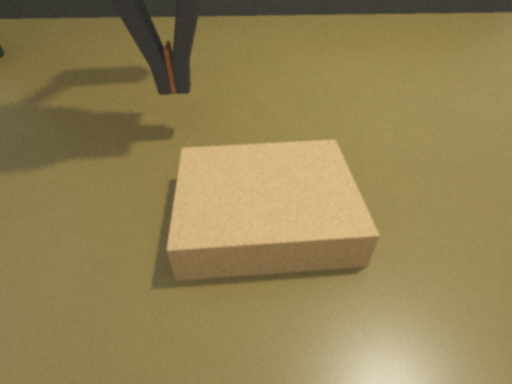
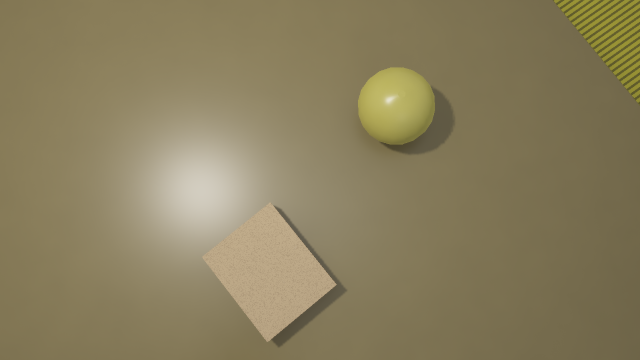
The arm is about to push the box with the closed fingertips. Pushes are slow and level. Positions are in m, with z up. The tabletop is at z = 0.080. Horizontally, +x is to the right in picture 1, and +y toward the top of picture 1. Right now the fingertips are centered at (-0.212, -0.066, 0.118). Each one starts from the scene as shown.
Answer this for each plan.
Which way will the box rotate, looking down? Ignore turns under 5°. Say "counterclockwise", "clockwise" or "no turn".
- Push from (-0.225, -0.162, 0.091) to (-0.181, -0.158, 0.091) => no turn
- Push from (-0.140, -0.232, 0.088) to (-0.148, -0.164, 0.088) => no turn
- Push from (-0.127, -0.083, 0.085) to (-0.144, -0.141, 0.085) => no turn
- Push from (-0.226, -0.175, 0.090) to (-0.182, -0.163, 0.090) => no turn
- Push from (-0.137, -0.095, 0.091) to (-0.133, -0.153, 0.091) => clockwise
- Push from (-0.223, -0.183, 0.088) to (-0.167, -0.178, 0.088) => counterclockwise
